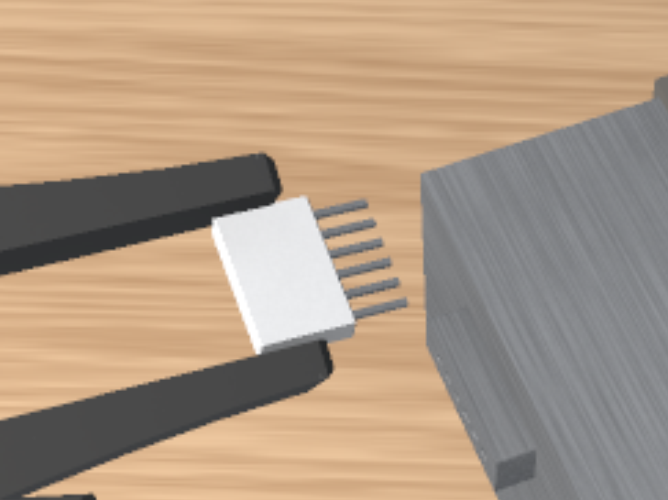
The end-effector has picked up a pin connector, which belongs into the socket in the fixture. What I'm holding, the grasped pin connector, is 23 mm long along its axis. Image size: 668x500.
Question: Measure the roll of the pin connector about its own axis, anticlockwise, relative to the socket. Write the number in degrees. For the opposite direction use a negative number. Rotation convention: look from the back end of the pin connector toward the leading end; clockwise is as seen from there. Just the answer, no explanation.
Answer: -8
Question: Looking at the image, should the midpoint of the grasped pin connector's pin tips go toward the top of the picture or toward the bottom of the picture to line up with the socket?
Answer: down
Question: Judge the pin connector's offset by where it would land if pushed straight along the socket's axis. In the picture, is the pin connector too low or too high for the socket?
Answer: It's too high in the picture.
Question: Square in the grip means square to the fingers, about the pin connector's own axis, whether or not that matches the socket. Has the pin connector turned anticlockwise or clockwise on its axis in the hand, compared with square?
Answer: anticlockwise
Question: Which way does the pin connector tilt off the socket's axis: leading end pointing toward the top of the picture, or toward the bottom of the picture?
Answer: down
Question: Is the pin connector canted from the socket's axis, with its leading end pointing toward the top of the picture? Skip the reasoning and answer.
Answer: no
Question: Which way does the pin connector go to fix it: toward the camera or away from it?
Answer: Toward the camera, 3.6 mm.
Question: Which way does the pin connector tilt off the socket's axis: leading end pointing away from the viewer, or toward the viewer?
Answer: away
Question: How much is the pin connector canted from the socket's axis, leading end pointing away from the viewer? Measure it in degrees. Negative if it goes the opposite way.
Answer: 6
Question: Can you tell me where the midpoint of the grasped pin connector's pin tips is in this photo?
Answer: (386, 252)
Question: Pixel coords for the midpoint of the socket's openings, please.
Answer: (461, 405)
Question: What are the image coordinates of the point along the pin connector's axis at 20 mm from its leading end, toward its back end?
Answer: (257, 283)
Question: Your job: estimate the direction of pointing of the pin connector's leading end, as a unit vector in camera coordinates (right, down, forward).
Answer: [0.92, -0.27, 0.29]
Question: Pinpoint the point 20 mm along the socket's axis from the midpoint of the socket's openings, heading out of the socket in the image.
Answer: (333, 449)
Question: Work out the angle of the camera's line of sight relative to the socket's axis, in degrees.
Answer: 79 degrees
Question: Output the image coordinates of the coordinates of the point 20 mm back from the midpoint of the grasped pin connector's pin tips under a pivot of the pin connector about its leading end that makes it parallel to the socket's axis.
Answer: (257, 294)
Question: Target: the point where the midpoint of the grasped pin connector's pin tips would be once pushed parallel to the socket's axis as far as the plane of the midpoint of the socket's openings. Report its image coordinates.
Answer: (403, 246)
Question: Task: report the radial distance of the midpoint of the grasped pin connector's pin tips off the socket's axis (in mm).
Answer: 25.0 mm
